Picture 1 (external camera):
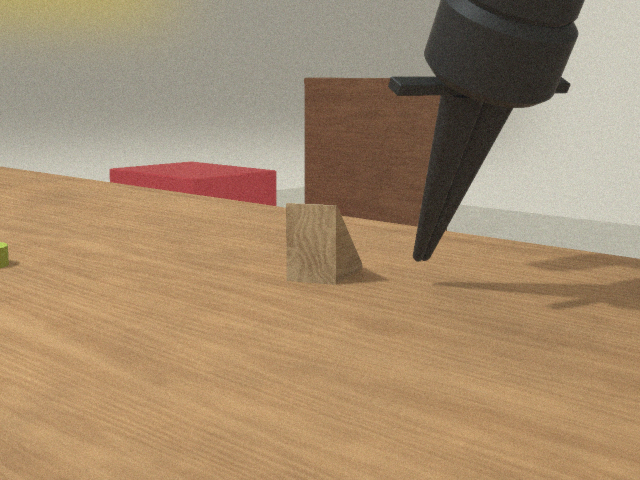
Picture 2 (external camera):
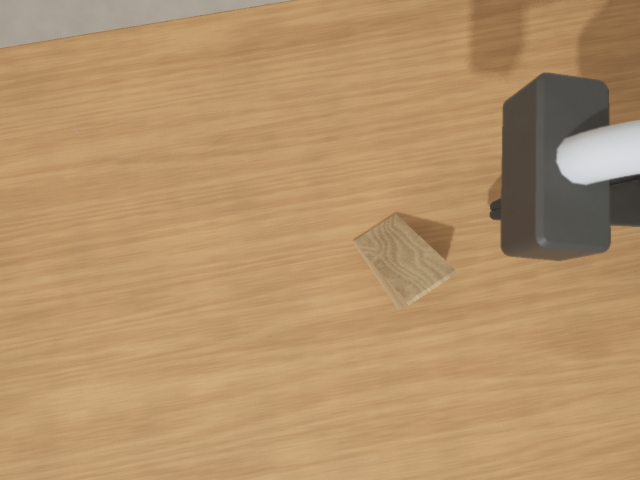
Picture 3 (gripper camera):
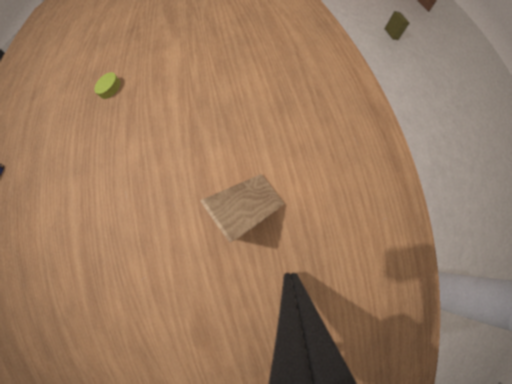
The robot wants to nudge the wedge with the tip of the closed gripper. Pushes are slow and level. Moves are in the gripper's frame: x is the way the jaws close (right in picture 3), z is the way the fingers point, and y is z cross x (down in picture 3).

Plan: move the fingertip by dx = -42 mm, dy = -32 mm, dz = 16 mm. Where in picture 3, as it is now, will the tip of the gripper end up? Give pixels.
[233, 224]

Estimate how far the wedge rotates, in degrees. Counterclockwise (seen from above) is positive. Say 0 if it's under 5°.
-22
